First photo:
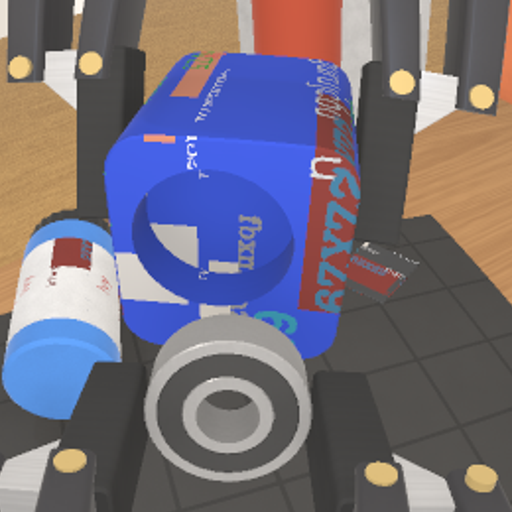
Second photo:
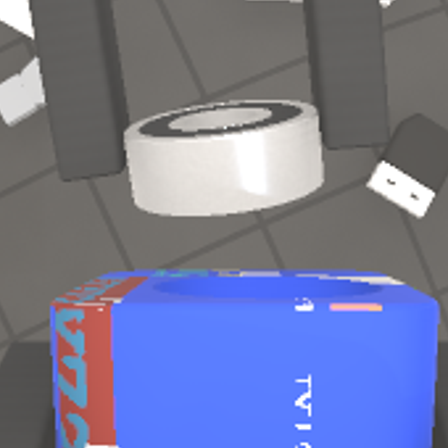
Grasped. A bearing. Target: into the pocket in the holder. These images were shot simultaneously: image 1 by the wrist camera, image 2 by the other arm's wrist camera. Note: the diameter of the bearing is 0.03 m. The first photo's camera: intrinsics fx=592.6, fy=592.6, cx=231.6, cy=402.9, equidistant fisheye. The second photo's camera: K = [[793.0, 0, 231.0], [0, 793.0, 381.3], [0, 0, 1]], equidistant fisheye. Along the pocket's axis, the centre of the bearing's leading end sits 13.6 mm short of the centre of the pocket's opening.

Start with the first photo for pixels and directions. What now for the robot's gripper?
Tilt the bearing's rear end 3° to the left and 18° further from the camera, pivoting on its leading end. Shift the bearing 9 mm to the left and 22 mm nearer to the camera. Then guide it straight in.
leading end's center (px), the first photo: (229, 385)
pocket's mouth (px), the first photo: (211, 242)
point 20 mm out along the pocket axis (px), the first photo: (191, 312)
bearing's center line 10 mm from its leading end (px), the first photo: (227, 414)
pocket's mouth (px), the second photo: (267, 285)
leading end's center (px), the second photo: (228, 186)
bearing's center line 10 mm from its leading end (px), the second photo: (220, 124)
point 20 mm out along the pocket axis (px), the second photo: (267, 131)
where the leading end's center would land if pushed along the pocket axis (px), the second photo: (228, 271)
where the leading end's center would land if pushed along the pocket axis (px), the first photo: (238, 337)
